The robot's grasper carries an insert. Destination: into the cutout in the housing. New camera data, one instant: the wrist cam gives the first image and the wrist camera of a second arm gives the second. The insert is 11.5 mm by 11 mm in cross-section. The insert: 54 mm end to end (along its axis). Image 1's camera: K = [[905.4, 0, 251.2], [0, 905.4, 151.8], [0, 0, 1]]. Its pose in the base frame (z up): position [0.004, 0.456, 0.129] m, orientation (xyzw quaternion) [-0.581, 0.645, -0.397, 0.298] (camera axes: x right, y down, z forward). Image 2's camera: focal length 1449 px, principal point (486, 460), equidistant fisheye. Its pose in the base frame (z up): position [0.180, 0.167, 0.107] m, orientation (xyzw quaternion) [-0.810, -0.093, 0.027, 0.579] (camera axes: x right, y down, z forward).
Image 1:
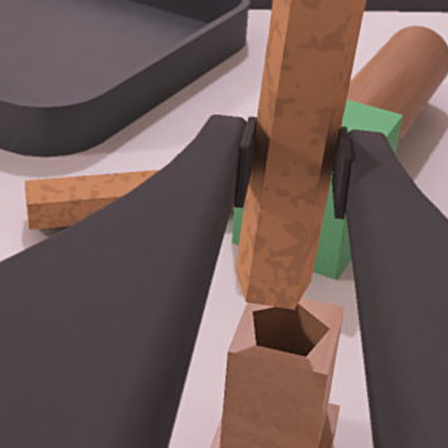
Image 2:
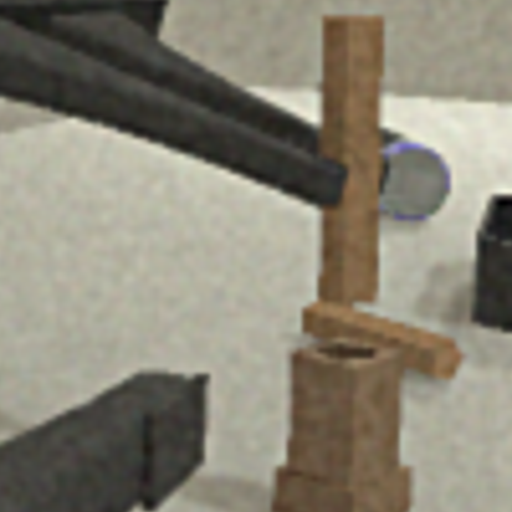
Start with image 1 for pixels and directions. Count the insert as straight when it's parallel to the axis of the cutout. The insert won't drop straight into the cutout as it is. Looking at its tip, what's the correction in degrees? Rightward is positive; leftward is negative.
+2°
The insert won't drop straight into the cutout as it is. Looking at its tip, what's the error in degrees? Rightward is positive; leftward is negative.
-2°
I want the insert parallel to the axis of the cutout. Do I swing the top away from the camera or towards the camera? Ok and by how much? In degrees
0 deg
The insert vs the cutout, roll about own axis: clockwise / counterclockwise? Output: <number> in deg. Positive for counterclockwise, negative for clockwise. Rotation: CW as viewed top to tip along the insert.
+9
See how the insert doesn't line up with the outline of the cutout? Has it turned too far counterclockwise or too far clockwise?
counterclockwise
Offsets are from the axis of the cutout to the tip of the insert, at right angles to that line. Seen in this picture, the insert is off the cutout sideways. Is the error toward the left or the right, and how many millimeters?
Toward the left, 3.2 mm
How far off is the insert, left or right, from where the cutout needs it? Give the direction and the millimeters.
3.2 mm left
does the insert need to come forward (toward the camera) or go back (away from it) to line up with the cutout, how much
back, 1.8 mm
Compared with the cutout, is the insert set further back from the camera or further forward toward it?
Further forward
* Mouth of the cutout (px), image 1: (288, 328)
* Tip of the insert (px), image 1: (272, 284)
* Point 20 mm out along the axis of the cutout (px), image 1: (301, 223)
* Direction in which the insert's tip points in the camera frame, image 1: [-0.12, 0.85, 0.51]
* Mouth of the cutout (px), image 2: (347, 352)
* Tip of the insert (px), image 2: (349, 298)
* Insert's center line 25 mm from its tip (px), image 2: (351, 171)
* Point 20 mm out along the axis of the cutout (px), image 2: (351, 250)
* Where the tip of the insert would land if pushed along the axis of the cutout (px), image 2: (347, 347)
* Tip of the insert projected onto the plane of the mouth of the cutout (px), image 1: (266, 333)
